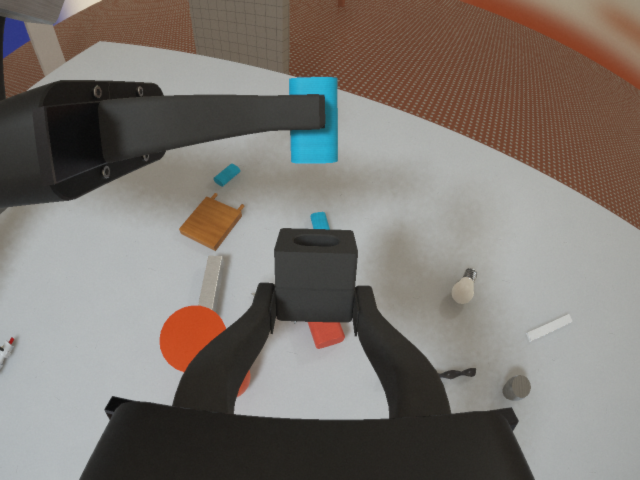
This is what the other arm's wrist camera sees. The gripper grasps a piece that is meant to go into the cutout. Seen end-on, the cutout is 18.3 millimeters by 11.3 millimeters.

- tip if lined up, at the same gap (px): [318, 161]
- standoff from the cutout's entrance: 31.4 mm
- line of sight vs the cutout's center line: 67 deg
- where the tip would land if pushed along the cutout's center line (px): [312, 239]
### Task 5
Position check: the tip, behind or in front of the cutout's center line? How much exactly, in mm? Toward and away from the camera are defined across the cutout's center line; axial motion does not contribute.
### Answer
behind, 0.2 mm
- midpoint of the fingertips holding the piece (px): [324, 111]
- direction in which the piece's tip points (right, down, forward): [0.01, 0.92, 0.38]
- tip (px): [314, 161]
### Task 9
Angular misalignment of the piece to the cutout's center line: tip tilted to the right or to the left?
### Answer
right
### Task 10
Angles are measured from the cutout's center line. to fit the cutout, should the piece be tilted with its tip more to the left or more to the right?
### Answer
left
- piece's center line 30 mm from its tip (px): [313, 79]
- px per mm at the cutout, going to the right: 2.5
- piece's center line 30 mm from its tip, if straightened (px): [316, 79]
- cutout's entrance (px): [316, 239]
